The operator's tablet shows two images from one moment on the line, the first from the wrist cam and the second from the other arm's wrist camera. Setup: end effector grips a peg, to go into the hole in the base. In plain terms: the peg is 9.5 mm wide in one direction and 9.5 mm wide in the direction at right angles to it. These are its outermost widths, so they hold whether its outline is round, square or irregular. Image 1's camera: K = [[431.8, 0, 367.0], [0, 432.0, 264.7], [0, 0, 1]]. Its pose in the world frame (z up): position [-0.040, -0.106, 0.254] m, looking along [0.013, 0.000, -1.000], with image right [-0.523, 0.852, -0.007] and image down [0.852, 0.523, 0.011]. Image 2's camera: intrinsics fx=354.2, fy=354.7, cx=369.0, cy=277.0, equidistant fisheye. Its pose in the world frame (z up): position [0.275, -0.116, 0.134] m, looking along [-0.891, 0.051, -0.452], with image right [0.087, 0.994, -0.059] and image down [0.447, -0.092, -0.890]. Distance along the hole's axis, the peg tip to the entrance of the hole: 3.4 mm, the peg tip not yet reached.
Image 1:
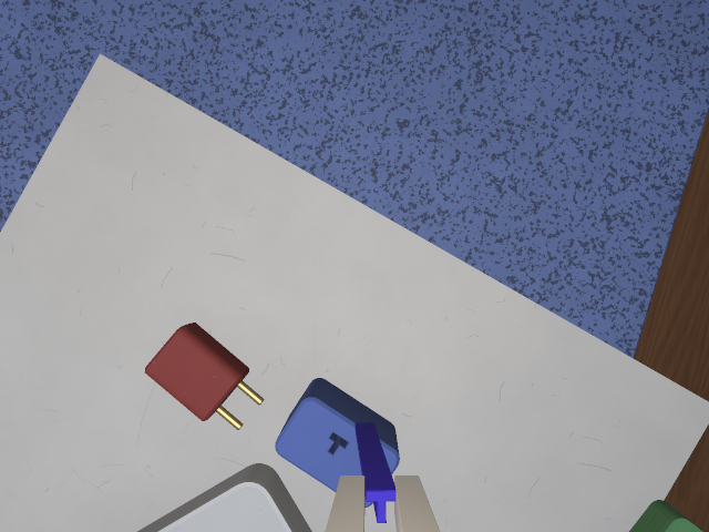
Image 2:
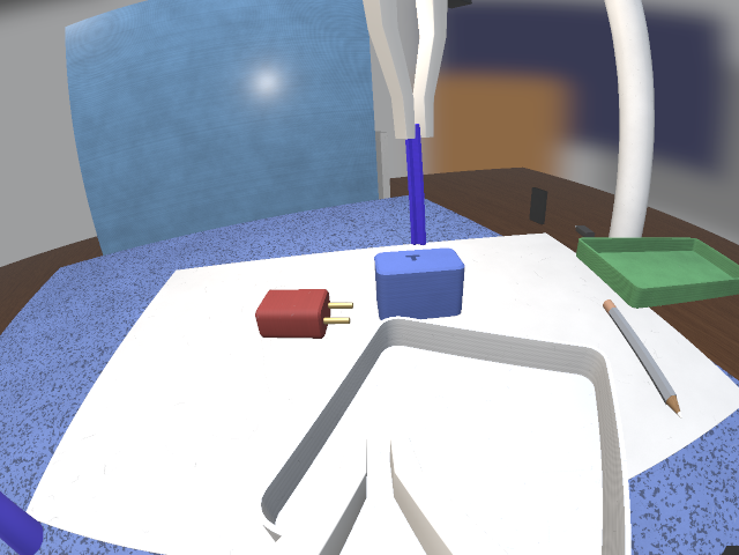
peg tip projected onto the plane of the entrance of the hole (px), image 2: (420, 248)
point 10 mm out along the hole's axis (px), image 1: (334, 454)
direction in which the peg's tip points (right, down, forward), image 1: [-0.07, 0.12, 0.99]
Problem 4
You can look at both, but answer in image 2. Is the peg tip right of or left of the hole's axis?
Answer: right
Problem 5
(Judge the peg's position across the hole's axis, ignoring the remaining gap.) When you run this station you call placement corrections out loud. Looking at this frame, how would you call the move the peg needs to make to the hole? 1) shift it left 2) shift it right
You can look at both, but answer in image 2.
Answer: 1
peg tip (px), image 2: (420, 244)
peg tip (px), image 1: (364, 432)
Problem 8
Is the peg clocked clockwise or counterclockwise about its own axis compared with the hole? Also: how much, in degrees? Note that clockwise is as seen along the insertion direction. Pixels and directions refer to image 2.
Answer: 33.2° counterclockwise
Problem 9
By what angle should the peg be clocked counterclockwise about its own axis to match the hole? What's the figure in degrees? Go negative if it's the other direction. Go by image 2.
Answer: -33.2
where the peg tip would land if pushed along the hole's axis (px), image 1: (364, 429)
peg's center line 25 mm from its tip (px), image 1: (367, 446)
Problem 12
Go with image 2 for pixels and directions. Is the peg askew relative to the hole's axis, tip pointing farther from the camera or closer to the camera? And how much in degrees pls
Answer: 8.5° closer
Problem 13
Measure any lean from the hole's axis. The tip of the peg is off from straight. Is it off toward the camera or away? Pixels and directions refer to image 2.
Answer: toward
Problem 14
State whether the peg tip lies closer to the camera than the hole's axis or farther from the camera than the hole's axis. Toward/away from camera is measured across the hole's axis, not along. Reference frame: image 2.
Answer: farther
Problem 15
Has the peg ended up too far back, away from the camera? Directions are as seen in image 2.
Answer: Yes
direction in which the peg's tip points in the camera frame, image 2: [0.08, 0.95, 0.31]
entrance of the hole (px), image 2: (413, 257)
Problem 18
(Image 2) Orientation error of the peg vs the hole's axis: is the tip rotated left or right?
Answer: right
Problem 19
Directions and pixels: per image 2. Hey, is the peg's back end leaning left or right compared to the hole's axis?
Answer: left
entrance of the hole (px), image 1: (335, 445)
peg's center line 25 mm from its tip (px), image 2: (418, 210)
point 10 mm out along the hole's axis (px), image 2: (413, 244)
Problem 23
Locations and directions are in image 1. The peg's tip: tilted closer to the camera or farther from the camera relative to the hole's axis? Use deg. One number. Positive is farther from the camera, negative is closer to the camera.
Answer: 8.0
